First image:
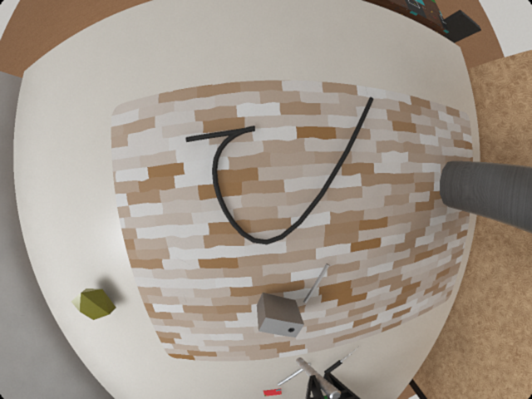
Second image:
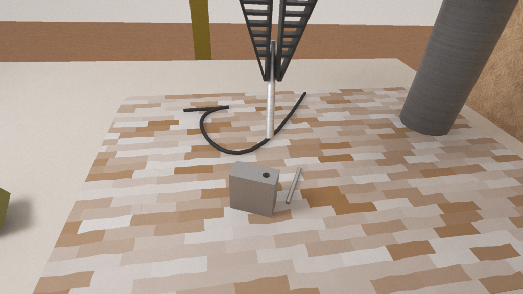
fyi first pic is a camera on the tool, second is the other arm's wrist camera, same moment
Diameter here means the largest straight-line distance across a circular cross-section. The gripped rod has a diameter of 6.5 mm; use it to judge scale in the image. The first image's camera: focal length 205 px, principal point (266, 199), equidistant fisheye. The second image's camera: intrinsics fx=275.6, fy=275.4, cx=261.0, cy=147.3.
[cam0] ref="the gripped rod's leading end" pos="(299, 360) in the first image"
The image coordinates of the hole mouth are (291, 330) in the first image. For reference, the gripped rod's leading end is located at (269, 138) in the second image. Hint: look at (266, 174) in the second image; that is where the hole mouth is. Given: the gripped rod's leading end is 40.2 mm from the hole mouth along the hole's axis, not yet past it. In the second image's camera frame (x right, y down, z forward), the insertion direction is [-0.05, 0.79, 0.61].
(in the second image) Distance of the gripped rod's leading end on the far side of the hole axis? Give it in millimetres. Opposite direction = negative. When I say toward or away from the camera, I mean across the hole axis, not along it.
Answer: -1.0
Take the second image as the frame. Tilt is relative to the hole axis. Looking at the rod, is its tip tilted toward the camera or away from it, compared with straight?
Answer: toward
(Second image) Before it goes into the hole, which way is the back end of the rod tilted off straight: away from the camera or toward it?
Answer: The back end is tilted 35° away from the camera.
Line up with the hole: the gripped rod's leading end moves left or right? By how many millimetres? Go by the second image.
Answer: 0.2 mm left
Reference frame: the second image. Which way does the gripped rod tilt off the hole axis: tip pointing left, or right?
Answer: right
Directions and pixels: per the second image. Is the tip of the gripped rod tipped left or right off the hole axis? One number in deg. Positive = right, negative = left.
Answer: +3
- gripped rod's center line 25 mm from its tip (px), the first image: (308, 369)
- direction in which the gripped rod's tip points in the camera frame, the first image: [-0.12, 0.44, 0.89]
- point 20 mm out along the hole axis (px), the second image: (267, 157)
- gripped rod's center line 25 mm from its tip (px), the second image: (270, 107)
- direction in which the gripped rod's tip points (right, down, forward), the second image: [-0.03, 1.00, 0.05]
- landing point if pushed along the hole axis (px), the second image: (266, 175)
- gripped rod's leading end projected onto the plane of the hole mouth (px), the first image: (291, 330)
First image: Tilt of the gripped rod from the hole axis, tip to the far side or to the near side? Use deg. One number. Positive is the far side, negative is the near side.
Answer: +34
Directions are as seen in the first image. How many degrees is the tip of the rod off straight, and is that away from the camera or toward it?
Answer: 34°, away from the camera
